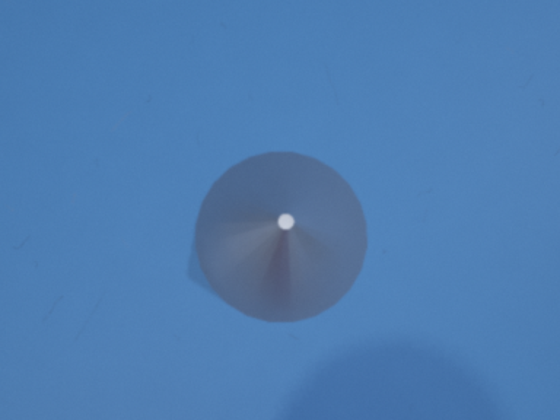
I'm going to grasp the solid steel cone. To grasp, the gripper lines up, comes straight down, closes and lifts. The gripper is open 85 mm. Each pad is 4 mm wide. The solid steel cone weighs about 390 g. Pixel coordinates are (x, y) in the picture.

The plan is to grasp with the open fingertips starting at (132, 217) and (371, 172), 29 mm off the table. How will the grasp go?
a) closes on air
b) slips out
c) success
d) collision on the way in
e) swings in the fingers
a
